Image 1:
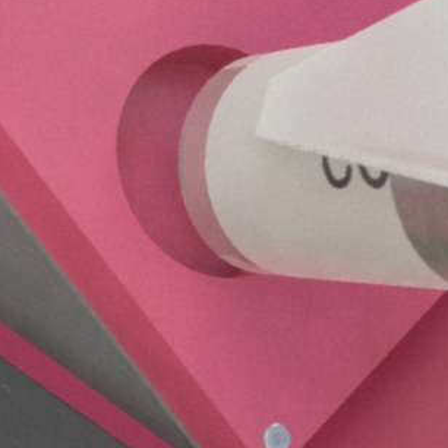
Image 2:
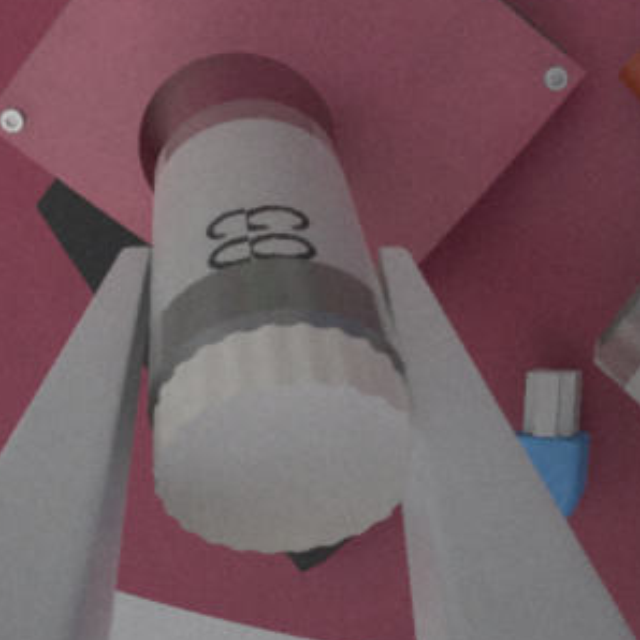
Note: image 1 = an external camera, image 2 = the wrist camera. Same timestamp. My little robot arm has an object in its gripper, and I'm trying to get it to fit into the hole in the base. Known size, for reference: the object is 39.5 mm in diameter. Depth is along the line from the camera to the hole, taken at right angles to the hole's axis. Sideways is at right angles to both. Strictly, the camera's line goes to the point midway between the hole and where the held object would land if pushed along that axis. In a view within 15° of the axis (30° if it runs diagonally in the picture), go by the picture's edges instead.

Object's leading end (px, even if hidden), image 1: (264, 165)
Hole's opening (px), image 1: (223, 161)
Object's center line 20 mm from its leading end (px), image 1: (332, 163)
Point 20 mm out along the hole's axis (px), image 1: (280, 139)
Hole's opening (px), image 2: (237, 148)
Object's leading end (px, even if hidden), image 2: (247, 178)
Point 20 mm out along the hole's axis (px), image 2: (234, 182)
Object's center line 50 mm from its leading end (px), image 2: (268, 326)
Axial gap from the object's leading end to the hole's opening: 11.7 mm
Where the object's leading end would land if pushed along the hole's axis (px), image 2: (248, 158)
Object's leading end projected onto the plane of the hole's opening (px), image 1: (232, 177)
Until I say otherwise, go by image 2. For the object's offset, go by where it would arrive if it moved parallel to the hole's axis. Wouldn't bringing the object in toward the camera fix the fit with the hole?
Yes
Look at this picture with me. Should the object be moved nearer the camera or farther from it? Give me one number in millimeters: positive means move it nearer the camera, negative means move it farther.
+2.3 mm
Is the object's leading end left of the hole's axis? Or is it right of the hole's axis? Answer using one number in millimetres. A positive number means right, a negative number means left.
2.6
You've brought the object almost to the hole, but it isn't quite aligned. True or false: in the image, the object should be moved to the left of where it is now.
True
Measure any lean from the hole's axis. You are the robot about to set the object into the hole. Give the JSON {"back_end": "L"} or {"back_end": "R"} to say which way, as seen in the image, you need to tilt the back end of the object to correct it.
{"back_end": "L"}
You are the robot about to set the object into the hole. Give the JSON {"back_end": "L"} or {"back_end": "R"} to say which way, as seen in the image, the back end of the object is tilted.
{"back_end": "R"}
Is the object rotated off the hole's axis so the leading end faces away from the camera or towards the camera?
Towards
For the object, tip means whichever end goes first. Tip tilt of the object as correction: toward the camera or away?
As correction, the tip should be tilted 8° away from the camera.
